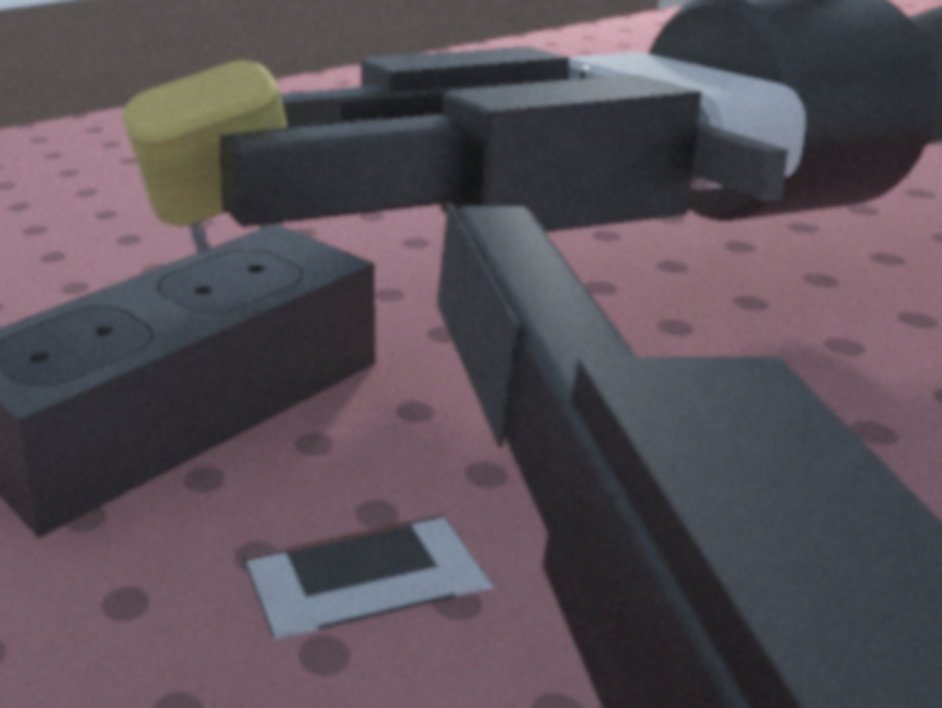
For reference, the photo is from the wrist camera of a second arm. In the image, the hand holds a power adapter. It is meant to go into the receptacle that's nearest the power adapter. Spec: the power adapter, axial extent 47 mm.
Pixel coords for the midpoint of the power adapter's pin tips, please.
[235, 237]

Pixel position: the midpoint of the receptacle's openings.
[229, 279]

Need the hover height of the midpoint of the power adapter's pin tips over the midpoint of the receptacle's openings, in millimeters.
12 mm

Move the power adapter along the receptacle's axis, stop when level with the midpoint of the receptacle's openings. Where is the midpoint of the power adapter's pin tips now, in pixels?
[237, 275]

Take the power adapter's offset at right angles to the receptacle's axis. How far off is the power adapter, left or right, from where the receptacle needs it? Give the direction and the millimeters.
2 mm right

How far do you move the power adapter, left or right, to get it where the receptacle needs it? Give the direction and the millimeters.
2 mm left

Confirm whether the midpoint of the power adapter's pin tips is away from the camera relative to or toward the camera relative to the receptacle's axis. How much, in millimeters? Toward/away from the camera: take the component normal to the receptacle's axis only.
away, 2 mm

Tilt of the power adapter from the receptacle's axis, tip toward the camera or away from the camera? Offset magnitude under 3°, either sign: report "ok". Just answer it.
away

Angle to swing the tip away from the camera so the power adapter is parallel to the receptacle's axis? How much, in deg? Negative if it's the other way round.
-15.0

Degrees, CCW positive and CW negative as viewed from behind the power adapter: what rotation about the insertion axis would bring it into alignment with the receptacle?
23.2°

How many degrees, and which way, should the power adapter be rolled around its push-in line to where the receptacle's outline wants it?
23.2° counterclockwise.

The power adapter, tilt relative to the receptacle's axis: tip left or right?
right

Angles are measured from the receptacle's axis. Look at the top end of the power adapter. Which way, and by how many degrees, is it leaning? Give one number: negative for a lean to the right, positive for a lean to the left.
+8.4°

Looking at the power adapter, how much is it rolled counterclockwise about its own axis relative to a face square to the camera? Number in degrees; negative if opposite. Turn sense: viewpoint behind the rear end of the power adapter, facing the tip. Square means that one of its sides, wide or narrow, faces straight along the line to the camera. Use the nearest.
8.2
